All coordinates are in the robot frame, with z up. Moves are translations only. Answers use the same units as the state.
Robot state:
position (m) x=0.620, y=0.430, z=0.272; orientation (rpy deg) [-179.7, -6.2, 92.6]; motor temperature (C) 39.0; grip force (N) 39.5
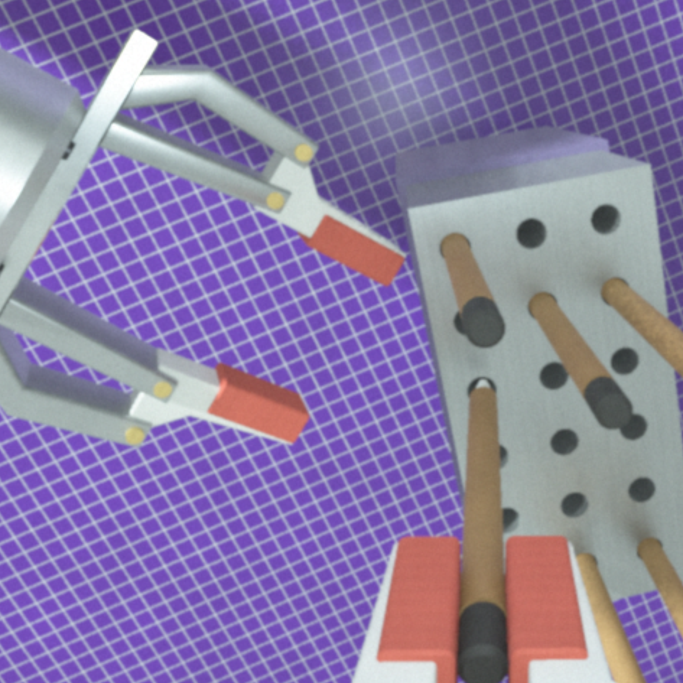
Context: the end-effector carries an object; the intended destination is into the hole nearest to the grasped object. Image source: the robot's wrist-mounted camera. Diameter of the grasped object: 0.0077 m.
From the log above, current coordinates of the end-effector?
x=0.620, y=0.430, z=0.272
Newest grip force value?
39.5 N
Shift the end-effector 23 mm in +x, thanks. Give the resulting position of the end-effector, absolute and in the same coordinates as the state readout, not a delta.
x=0.643, y=0.430, z=0.272
